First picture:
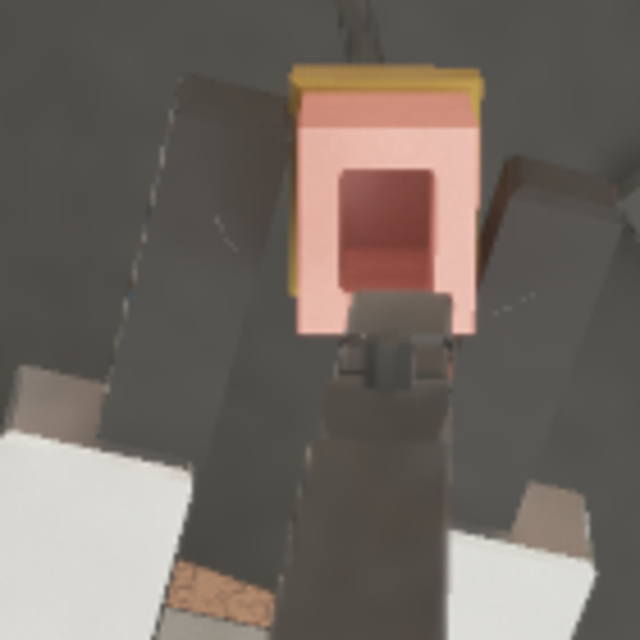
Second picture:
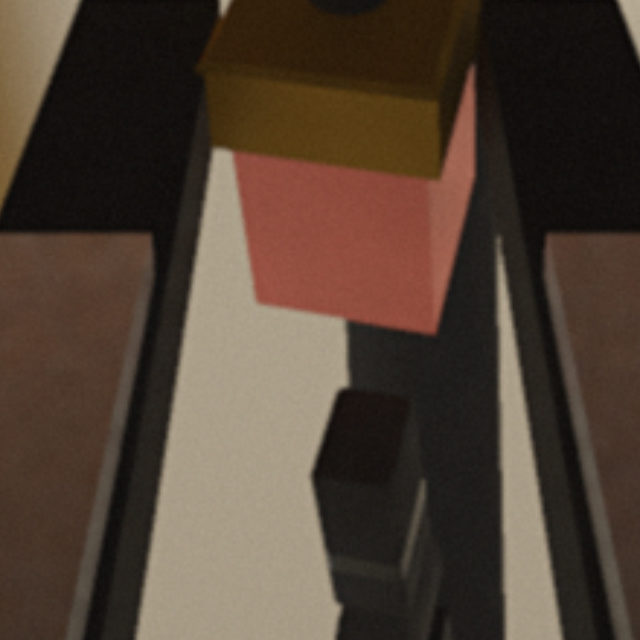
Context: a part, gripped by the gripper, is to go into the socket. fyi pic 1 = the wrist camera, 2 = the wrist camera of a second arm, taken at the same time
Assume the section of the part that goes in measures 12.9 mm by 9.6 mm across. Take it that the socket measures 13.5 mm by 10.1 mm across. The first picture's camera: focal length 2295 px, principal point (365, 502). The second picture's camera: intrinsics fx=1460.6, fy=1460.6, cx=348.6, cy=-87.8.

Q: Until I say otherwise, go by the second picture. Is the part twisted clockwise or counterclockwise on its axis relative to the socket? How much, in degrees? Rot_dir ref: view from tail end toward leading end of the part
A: 0°
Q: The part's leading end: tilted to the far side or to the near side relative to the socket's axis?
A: far side
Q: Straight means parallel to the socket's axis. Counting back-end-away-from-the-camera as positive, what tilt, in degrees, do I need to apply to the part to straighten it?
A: 3 degrees
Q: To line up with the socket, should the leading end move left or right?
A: right
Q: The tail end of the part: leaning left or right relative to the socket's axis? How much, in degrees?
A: right, 2°
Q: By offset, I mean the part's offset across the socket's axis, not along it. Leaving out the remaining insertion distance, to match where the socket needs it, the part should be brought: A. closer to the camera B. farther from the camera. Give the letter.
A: B
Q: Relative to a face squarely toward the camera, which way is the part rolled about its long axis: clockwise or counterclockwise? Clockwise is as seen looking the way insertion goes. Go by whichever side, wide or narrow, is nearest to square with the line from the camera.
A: counterclockwise
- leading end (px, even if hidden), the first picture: (401, 355)
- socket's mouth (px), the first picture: (387, 232)
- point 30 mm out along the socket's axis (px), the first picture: (391, 300)
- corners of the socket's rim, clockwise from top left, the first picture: (338, 167), (436, 168), (434, 295), (338, 294)
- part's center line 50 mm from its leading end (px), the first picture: (377, 559)
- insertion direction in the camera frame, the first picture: [0.00, -0.32, 0.95]
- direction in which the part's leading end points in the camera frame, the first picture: [0.05, -0.36, 0.93]
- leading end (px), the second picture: (362, 435)
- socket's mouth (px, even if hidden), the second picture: (369, 235)
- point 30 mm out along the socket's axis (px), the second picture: (383, 403)
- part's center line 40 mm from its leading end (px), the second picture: (392, 628)
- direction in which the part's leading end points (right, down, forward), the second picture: [-0.10, -0.82, -0.56]
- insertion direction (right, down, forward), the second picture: [-0.06, -0.80, -0.60]
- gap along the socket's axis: 2.82 cm
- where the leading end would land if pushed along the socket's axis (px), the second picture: (346, 276)
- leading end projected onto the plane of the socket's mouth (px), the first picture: (396, 286)
